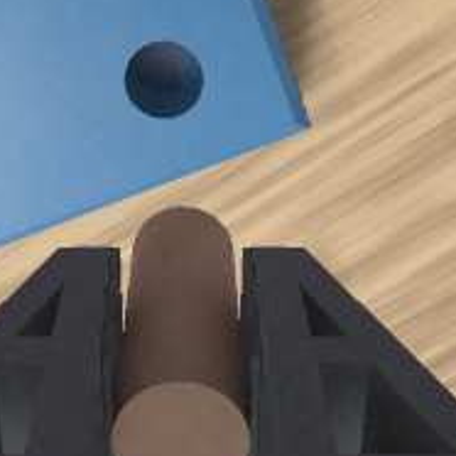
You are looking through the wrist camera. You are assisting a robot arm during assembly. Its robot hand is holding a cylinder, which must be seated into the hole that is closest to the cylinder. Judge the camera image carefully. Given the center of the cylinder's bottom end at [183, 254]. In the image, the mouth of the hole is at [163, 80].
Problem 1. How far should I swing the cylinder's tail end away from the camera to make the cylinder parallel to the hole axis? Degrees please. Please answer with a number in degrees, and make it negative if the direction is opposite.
+2.2
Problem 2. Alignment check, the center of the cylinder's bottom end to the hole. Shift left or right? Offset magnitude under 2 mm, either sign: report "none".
left
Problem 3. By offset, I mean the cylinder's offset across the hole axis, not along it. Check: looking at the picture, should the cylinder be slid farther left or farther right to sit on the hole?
Farther left
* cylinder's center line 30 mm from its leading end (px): [181, 408]
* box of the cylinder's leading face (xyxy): [132, 206, 233, 300]
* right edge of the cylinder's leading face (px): [233, 255]
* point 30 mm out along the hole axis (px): [160, 156]
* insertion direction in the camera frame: [0.00, -0.51, 0.86]
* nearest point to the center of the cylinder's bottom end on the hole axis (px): [157, 251]
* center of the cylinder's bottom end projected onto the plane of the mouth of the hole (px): [182, 83]
